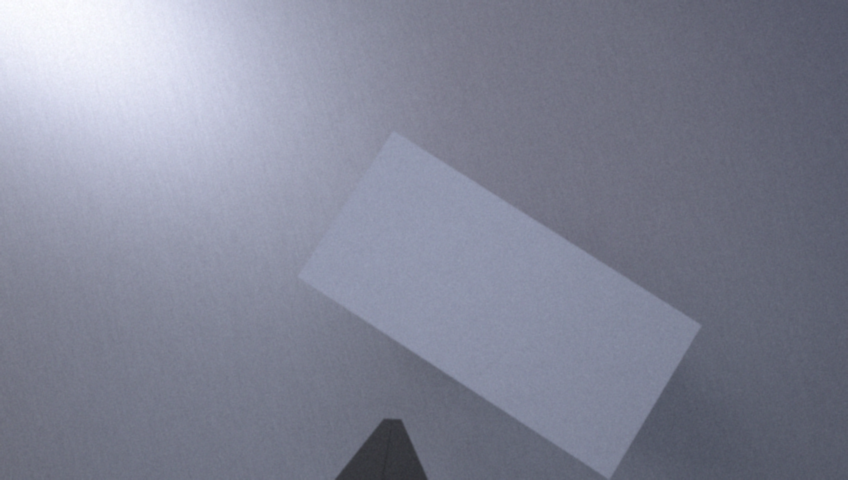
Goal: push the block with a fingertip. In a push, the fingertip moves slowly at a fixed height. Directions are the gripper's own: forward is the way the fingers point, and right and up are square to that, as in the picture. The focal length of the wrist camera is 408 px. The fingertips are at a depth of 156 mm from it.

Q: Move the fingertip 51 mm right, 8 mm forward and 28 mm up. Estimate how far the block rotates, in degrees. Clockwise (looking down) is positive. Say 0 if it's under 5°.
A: -20

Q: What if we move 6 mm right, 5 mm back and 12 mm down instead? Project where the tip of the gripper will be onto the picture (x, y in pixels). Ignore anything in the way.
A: (406, 464)

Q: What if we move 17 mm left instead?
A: (347, 425)
